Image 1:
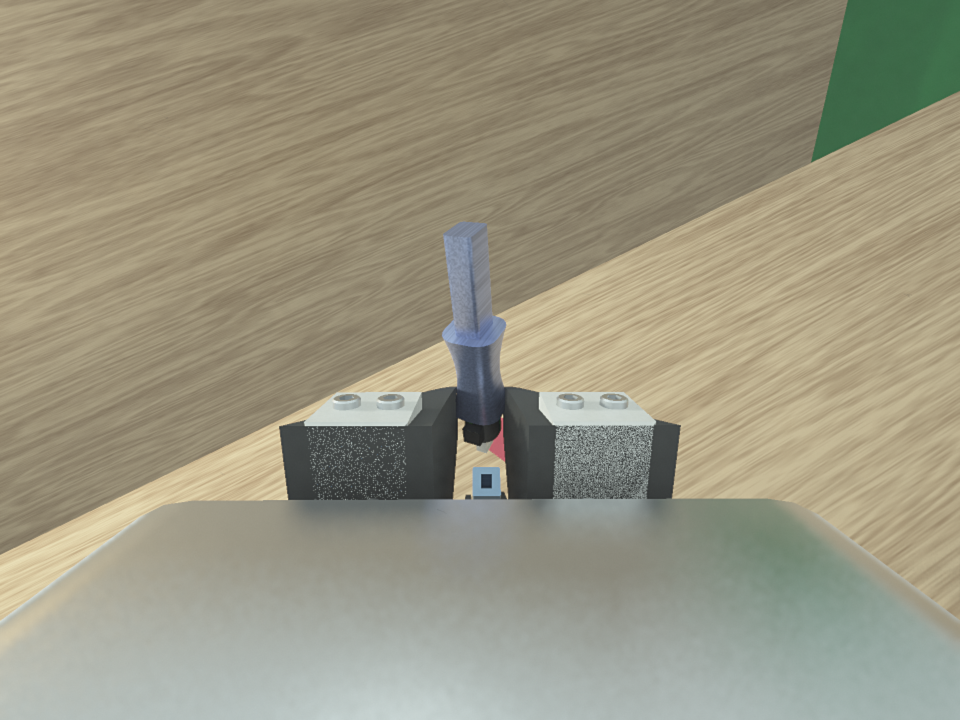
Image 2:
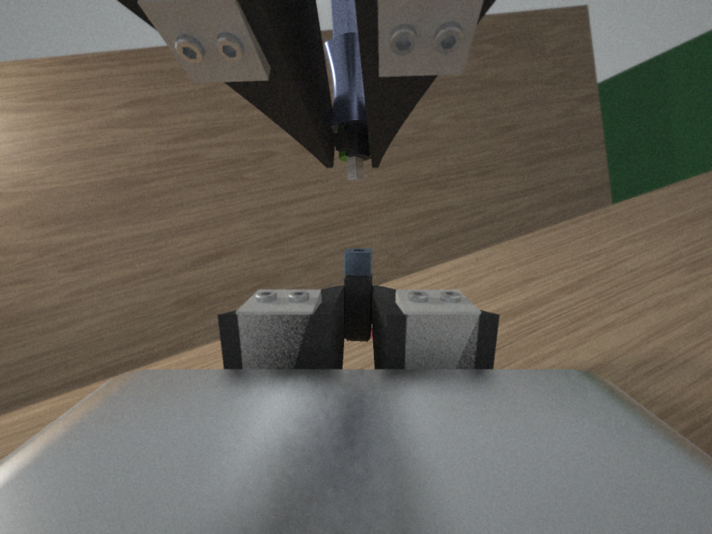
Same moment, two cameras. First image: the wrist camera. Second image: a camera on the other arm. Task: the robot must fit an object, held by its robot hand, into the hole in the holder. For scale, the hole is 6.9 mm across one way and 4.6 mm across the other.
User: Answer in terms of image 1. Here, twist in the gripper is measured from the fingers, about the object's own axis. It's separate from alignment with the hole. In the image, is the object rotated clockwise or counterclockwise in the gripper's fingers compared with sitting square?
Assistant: clockwise
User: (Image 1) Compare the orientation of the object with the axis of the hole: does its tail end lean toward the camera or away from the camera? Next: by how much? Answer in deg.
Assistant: away, 5°
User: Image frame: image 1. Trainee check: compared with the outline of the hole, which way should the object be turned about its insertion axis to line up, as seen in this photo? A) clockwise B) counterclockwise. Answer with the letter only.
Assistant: B
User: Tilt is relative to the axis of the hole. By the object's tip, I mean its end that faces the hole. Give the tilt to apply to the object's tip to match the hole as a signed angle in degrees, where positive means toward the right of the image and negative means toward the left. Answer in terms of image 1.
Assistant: -4°
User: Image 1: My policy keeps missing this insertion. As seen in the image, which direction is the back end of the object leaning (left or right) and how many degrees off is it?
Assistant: Left, 4 degrees
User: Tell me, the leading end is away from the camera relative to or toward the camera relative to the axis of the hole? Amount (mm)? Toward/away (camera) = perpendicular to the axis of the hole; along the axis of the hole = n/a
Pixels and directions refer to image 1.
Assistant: toward, 4.6 mm
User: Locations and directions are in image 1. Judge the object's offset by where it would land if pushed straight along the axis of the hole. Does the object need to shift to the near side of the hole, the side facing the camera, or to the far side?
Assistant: far
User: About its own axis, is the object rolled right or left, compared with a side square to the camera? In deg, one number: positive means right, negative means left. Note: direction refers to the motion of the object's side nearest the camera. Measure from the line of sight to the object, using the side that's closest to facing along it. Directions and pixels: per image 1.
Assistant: -27
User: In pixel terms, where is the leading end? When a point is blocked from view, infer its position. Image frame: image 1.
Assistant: (485, 446)
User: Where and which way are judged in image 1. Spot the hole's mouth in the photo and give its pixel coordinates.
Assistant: (486, 481)
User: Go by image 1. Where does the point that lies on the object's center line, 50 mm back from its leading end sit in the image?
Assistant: (474, 327)
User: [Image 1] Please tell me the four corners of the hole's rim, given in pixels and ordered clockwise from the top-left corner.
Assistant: (480, 473), (491, 473), (492, 488), (480, 488)
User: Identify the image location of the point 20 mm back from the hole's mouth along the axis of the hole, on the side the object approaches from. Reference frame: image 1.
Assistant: (486, 451)
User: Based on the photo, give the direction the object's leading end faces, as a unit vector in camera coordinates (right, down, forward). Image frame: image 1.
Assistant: [0.07, 0.81, 0.59]
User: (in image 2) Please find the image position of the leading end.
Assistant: (356, 180)
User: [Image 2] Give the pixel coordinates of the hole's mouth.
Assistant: (358, 250)
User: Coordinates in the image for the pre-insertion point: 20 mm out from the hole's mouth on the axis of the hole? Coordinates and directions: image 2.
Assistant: (359, 203)
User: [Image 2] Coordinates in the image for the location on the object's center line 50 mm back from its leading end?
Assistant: (348, 46)
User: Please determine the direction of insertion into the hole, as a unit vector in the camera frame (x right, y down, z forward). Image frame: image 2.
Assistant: [0.00, 0.98, 0.20]
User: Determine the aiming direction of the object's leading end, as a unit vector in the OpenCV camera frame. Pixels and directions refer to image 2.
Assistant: [0.06, 0.99, 0.12]
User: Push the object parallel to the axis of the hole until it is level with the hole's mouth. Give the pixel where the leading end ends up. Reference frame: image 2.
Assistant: (356, 251)
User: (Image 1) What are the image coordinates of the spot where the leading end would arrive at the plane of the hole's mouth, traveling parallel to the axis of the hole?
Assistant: (484, 490)
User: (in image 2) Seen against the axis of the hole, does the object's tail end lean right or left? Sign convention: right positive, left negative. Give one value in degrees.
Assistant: -3
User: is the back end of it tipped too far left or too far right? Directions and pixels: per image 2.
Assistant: left
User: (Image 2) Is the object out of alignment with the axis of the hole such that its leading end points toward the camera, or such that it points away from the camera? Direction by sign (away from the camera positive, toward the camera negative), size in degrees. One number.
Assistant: -5
